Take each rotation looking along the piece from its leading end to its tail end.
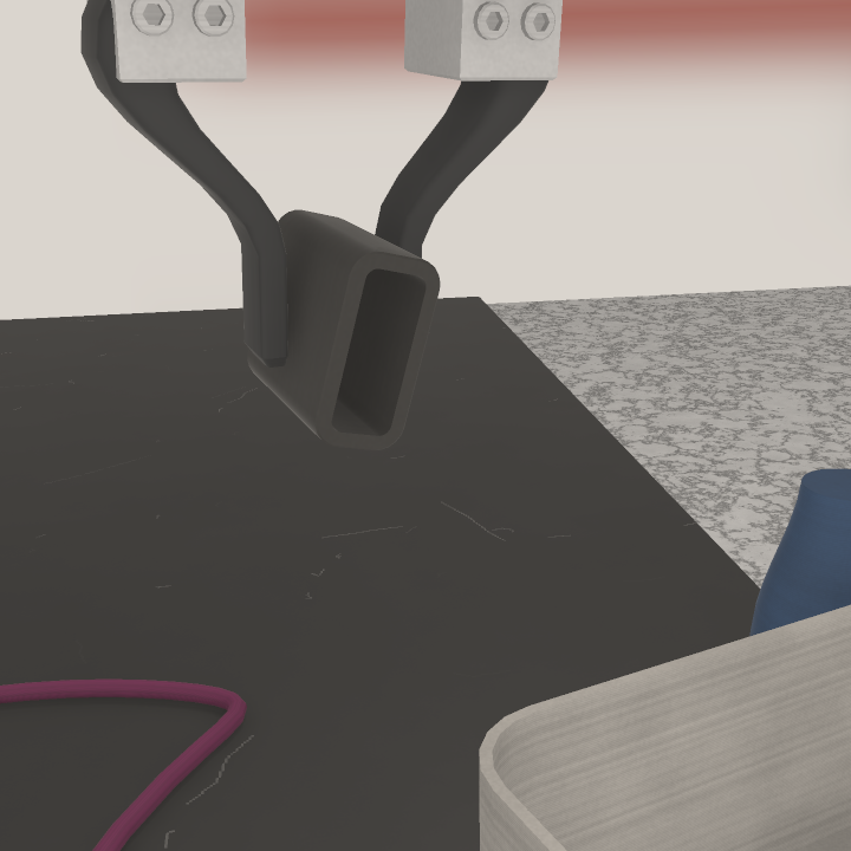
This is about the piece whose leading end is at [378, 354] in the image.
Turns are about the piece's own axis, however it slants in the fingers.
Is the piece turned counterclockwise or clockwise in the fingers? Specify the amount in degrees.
clockwise, 14 degrees
